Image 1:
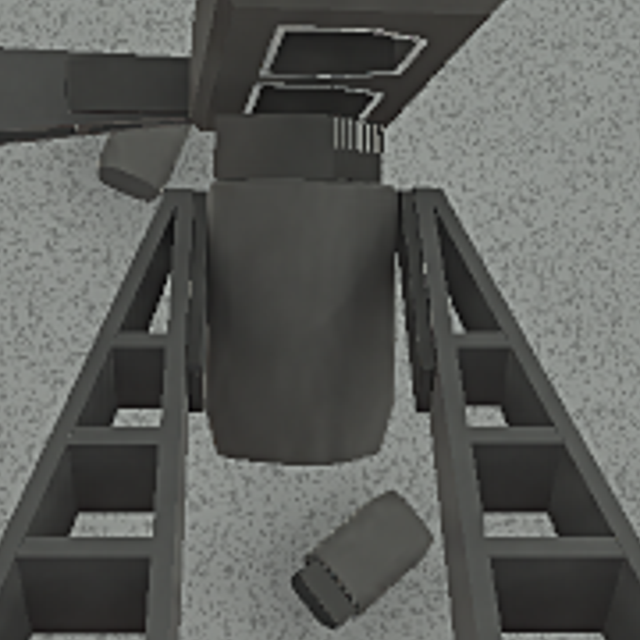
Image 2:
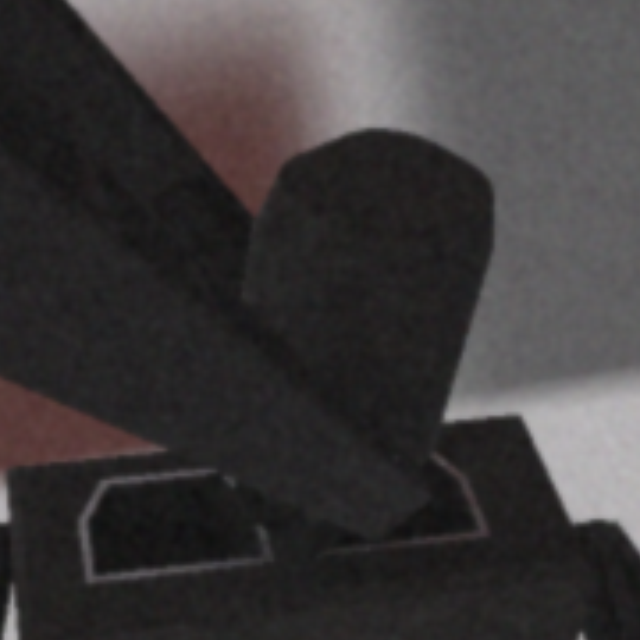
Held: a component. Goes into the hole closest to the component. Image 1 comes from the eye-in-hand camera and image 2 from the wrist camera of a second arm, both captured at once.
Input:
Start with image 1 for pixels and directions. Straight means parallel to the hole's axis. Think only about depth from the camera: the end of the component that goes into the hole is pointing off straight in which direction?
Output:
Toward the camera
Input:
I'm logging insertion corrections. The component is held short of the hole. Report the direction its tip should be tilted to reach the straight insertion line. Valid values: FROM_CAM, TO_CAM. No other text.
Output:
FROM_CAM
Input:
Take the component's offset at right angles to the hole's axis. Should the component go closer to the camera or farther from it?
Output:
Farther
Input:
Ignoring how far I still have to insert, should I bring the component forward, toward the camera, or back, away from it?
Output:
I should bring it back.
